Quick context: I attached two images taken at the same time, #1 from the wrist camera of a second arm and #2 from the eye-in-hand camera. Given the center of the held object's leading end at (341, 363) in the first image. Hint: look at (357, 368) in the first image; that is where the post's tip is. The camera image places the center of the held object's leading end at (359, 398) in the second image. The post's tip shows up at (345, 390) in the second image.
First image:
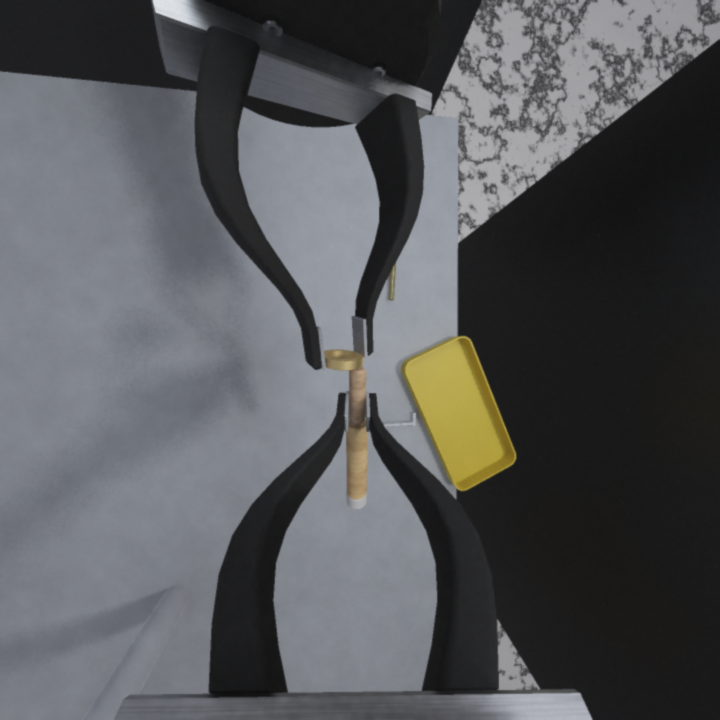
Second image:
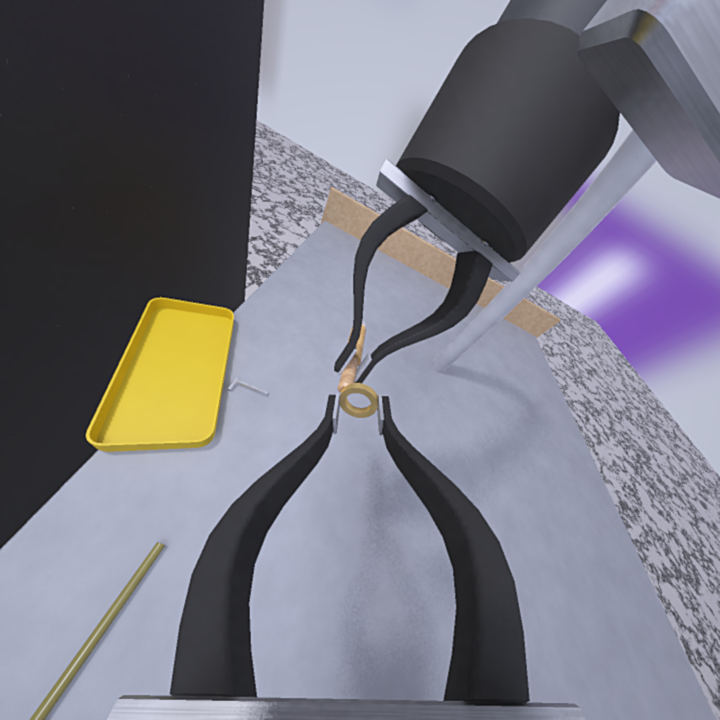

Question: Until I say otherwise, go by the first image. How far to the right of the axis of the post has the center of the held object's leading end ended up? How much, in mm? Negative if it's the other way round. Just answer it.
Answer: -8.4
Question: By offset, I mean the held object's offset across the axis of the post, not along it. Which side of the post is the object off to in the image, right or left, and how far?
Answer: Left, 8.4 mm
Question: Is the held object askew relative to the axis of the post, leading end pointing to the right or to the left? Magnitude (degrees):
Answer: left, 4 deg
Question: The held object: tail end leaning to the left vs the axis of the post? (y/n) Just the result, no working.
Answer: no
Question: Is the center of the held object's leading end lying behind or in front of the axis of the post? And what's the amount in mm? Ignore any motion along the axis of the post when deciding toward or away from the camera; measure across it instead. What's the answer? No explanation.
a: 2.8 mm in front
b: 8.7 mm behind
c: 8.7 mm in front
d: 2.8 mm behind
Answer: a
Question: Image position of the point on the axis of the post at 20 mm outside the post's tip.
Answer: (357, 330)
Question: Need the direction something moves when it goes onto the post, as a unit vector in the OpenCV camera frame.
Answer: [-0.01, 0.94, 0.35]
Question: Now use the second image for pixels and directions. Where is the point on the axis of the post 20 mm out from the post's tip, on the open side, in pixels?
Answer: (339, 415)
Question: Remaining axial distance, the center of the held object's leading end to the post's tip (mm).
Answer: 3.6 mm
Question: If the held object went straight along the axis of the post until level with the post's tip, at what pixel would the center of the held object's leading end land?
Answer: (360, 394)
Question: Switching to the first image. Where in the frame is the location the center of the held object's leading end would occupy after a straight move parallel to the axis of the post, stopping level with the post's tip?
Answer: (341, 370)
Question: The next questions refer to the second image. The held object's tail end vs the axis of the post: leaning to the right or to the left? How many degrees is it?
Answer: left, 5 deg
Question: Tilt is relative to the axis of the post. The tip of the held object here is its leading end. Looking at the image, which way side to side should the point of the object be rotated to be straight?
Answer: Left
